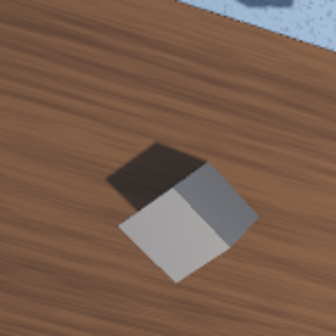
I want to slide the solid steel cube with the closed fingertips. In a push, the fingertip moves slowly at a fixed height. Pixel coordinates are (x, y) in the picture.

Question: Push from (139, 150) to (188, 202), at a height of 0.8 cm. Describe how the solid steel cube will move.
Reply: It slides along with almost no turn.
